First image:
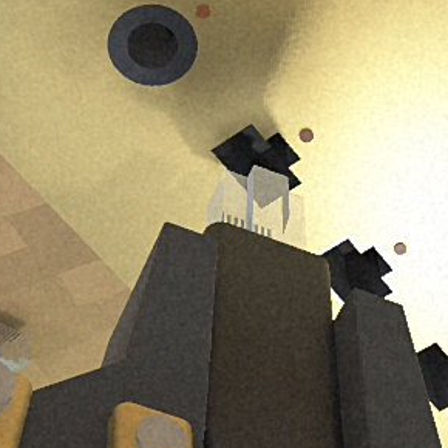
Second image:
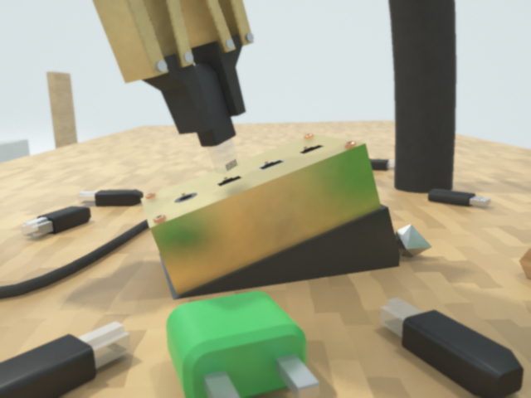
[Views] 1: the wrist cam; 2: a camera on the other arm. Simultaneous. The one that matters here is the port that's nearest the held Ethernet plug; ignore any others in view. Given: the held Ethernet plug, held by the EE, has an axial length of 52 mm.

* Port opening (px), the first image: [256, 166]
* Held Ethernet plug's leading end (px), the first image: [255, 200]
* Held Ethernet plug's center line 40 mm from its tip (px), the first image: [251, 429]
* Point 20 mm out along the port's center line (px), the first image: [261, 251]
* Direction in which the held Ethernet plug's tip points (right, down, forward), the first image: [0.05, -0.44, 0.90]
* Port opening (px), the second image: [229, 180]
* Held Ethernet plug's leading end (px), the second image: [228, 169]
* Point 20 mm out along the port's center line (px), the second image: [216, 143]
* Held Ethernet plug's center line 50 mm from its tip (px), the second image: [196, 70]
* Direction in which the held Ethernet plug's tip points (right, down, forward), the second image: [0.27, 0.90, 0.34]
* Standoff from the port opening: 6 mm
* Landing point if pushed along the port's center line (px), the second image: [232, 180]
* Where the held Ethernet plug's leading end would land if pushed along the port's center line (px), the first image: [253, 176]
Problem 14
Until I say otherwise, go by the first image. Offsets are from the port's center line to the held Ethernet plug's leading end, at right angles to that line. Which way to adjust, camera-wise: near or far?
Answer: Near.
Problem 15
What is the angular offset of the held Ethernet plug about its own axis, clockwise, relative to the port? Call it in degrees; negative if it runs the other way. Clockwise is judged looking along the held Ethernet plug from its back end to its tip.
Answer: -31
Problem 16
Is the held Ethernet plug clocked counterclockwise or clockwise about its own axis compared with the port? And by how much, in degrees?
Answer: Counterclockwise, 31°
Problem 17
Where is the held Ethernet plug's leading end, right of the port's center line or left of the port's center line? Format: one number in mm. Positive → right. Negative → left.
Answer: 0
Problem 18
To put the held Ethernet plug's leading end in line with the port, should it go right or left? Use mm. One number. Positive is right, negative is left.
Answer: 0
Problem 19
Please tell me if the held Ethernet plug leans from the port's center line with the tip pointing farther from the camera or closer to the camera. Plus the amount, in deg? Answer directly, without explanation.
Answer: Closer, 2°
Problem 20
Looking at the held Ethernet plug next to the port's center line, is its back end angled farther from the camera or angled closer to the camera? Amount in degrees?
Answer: Farther, 2°
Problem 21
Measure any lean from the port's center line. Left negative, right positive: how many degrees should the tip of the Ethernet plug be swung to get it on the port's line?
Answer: -2°
